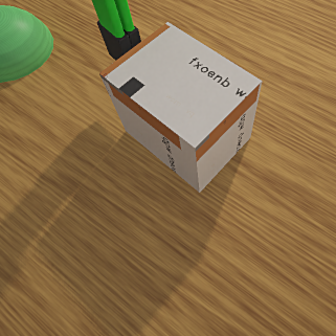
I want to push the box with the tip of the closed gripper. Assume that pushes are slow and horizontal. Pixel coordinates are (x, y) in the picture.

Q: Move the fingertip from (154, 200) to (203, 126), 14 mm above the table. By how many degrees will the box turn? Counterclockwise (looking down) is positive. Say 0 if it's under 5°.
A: 26
